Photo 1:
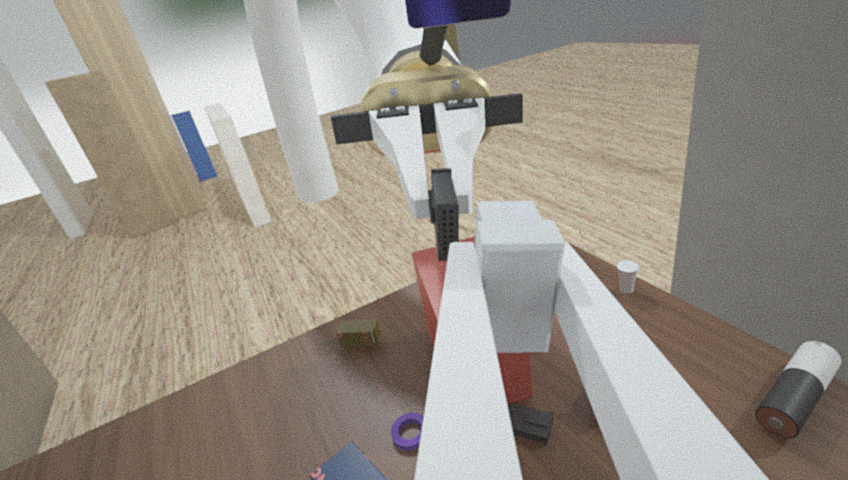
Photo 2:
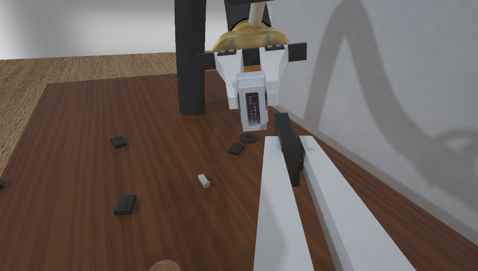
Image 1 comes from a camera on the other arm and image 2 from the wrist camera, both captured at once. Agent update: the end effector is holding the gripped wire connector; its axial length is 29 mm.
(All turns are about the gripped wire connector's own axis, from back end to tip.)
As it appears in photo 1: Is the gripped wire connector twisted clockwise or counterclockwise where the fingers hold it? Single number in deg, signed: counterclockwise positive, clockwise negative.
-4

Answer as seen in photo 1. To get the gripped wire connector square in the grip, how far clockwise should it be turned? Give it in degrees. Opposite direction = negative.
-4
